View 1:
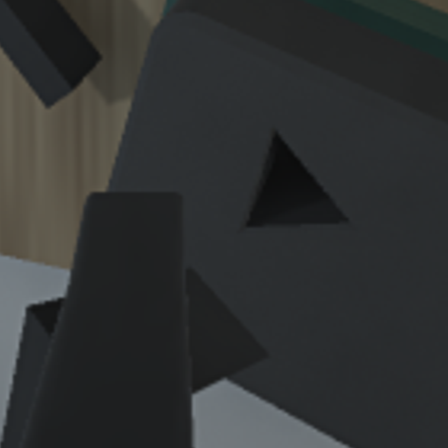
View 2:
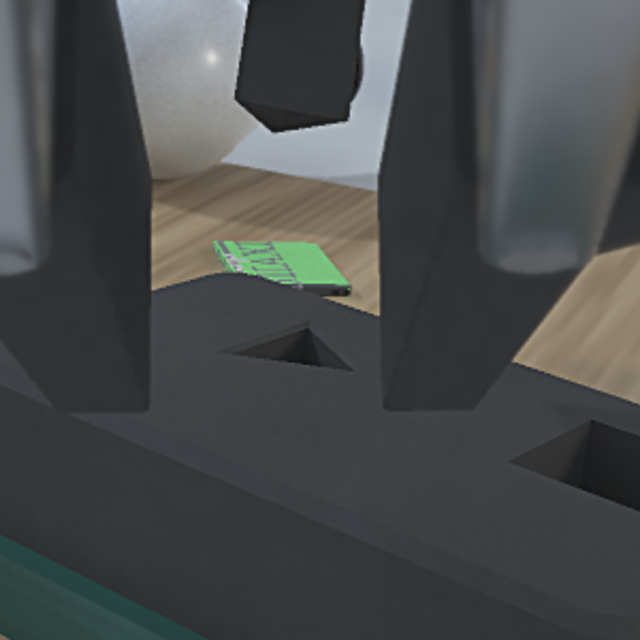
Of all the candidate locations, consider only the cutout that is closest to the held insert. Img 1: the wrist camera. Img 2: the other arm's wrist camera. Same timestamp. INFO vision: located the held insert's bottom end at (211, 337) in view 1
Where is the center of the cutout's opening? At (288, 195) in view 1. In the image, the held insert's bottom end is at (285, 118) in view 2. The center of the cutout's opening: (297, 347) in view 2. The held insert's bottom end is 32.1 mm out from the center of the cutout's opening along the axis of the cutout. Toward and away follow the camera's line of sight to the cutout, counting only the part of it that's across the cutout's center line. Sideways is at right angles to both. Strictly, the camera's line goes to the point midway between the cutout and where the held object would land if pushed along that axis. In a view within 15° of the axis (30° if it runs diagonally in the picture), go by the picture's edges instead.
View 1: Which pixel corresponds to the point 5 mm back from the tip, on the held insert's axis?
(197, 343)
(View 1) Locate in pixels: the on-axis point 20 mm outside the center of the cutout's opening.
(259, 271)
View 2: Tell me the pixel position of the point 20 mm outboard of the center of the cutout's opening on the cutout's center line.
(310, 208)
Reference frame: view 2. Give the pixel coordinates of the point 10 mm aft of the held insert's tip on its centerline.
(295, 45)
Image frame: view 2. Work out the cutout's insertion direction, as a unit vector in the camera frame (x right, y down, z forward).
[-0.09, 0.93, 0.35]
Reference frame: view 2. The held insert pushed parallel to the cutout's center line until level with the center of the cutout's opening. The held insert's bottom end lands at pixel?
(264, 347)
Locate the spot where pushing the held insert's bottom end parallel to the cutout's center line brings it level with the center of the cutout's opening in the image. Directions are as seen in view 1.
(266, 205)
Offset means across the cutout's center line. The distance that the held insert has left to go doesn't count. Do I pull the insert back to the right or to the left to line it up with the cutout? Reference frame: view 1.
right
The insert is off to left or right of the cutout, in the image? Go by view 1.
Left
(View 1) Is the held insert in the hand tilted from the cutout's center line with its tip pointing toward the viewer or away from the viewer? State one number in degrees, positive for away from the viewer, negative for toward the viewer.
23
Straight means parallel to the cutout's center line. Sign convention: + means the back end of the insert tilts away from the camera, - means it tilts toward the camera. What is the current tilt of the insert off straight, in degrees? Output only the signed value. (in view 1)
-23
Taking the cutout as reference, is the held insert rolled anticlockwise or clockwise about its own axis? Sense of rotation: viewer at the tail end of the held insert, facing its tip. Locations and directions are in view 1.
anticlockwise
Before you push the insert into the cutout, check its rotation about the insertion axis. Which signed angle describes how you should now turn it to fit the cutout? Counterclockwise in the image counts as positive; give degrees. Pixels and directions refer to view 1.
-17°
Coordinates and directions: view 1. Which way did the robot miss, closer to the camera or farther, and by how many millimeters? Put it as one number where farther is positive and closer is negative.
+3.6 mm
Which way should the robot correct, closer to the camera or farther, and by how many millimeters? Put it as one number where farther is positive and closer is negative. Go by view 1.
-3.6 mm
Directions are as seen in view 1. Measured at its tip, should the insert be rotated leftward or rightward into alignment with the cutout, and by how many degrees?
Leftward, 16°
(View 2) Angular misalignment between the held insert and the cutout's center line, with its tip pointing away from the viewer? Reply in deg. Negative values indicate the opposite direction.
-28
